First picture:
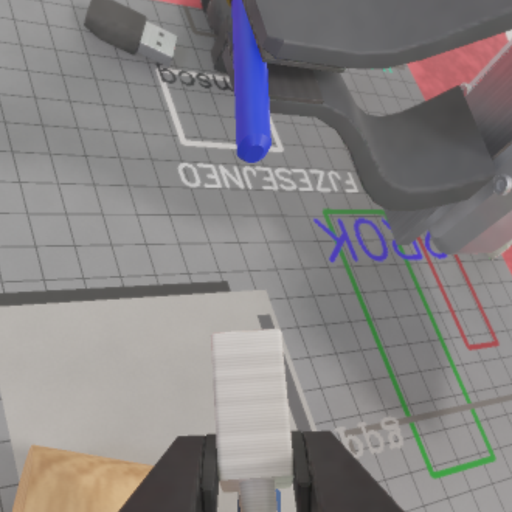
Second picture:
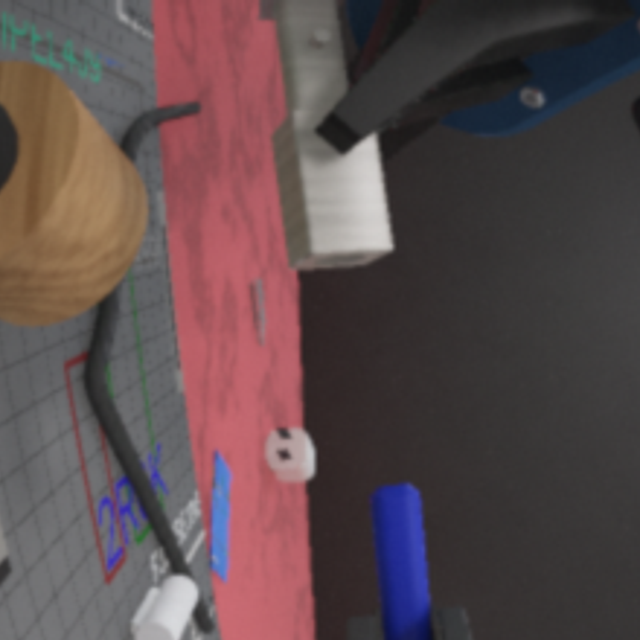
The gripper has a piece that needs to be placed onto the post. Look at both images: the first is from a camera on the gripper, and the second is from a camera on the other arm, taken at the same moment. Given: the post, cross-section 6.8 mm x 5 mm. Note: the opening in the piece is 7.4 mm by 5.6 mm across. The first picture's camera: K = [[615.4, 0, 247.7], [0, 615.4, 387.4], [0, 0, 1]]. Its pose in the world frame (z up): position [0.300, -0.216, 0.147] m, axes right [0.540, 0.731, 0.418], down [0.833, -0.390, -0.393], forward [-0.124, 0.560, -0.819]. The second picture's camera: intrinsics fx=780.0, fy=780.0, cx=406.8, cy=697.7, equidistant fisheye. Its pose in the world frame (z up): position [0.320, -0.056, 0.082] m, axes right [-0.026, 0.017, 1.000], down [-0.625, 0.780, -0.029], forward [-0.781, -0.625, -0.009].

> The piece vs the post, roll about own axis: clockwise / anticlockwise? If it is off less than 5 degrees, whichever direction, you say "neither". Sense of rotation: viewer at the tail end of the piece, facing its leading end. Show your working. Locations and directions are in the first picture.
Across its leading end, its midline runs from (213, 347) to (279, 342)
Matched to the post, that would run from (215, 342) to (276, 348)
So it's rolled about 25° anticlockwise
Answer: anticlockwise
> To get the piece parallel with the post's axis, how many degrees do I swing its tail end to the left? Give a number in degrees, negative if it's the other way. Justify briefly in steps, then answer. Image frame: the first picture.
Leading end at (246, 345)
20 mm back along its center line: (256, 477)
If it were straight, that would be at (250, 475)
The difference has a component of 5.3 px to the right
At about 7.13 px/mm, that's 5.3 / 7.13 = 0.7 mm
Its tail end leans asin(0.7 / 20) = 2° that way, so its leading end points to the left
Answer: 2
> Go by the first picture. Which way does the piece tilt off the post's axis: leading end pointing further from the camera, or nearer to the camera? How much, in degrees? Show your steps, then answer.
If it were straight, the piece would be seen about 65° from end-on
It's seen about 69° from end-on
Its tail end leans 69 - 65 = 4° further from the camera, so its leading end points nearer to the camera
Answer: nearer, 4 degrees
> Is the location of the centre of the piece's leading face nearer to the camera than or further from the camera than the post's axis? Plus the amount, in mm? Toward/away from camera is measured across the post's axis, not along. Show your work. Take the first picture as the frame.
The first picture: leading end at (246, 345), post at (254, 154)
The second picture: leading end at (339, 259), post at (393, 486)
Let g be the gap along the axis, d the offset away from the first picture's camera, and s the offset to the right in the first picture
s ≈ -2.3 mm
In the first picture it looks 26.8 mm out along the axis: 0.75 g + 0.66 d + 0.01 s = 26.8
In the second picture it looks 32.7 mm out along the axis: 1.0 g - 0.02 d - 0.04 s = 32.7
Solving: g = 32.7 mm, d = 3.5 mm
Answer: further, 3.5 mm
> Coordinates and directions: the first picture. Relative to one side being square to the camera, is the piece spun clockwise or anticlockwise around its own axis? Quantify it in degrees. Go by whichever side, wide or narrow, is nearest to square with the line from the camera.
0 degrees
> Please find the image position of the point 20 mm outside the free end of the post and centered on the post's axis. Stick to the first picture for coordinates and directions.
(258, 259)
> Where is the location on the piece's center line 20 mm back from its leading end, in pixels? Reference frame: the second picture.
(321, 130)
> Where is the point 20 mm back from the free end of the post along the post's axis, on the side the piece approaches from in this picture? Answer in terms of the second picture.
(379, 343)
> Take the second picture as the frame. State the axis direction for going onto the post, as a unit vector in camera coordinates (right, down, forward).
[0.09, 0.94, 0.32]
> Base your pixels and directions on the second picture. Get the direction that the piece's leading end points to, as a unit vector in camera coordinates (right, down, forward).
[0.13, 0.92, 0.37]
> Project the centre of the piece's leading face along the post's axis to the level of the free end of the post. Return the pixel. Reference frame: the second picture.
(362, 488)
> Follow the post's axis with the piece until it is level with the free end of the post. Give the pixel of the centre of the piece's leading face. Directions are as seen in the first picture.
(240, 169)
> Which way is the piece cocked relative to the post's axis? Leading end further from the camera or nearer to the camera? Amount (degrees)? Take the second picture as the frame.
further, 3 degrees
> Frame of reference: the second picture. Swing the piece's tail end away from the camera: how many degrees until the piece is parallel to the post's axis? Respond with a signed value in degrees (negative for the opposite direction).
3
